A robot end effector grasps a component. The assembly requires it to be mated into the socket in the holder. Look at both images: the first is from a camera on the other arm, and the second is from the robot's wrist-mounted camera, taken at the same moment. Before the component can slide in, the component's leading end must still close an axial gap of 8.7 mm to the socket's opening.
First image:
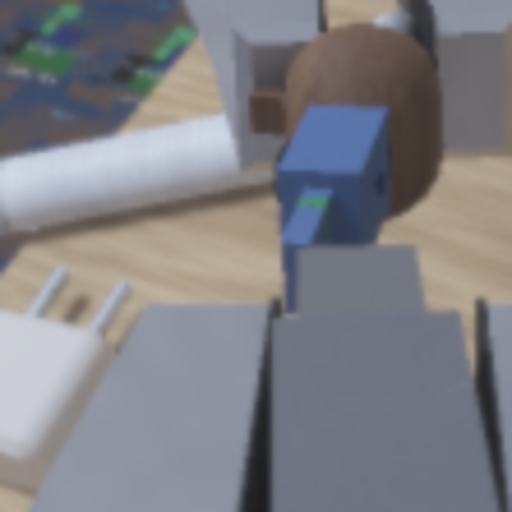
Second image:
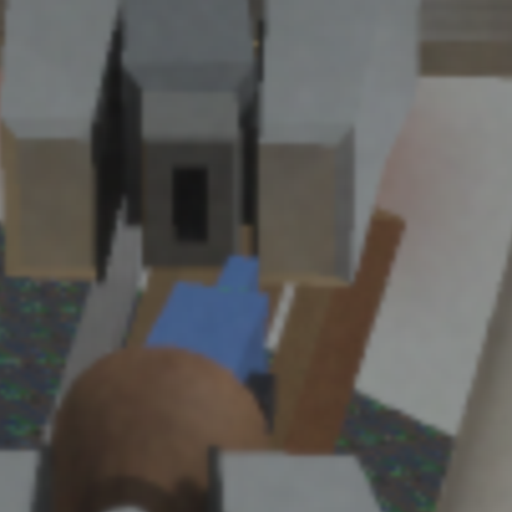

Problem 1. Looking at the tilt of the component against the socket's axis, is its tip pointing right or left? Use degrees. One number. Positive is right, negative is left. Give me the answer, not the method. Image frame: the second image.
14
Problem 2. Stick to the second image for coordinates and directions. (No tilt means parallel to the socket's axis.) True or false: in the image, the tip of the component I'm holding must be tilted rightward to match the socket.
False
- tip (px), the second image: [244, 292]
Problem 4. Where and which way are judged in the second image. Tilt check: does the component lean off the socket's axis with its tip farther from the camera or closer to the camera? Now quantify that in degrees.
1 degree farther
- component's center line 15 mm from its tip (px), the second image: [191, 410]
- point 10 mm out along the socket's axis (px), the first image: [348, 235]
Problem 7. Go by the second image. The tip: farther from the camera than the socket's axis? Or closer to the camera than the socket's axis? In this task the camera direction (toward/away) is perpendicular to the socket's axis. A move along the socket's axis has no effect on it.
farther
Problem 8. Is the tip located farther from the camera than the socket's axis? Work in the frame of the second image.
yes
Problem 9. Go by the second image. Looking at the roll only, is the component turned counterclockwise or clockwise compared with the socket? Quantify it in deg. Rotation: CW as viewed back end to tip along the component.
2 degrees clockwise
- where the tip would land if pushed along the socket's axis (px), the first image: [299, 356]
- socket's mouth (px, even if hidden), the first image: [356, 320]
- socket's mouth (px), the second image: [190, 204]
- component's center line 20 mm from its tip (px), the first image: [357, 138]
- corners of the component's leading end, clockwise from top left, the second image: [231, 253], [260, 257], [257, 330], [229, 326]
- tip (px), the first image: [296, 278]
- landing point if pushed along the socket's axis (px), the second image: [239, 232]
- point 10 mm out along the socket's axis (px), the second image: [192, 271]
